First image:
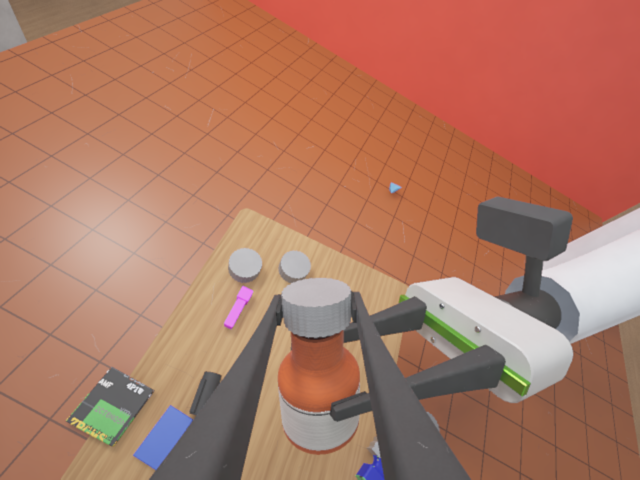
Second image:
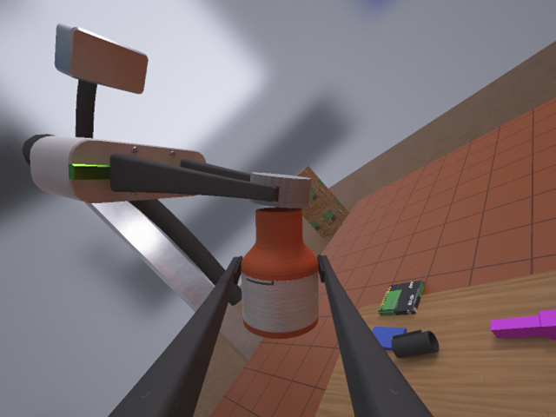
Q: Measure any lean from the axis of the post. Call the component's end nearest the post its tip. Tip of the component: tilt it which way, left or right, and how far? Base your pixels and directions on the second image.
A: 6.5° to the right
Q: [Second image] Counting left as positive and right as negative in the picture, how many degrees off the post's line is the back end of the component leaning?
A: -6.5°
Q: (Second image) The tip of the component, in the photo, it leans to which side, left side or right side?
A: left
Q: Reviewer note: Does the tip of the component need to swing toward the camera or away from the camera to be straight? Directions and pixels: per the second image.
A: The tip needs to swing 3.3° toward the camera.
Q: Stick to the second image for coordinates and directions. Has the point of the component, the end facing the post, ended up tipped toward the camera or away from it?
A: Away from it
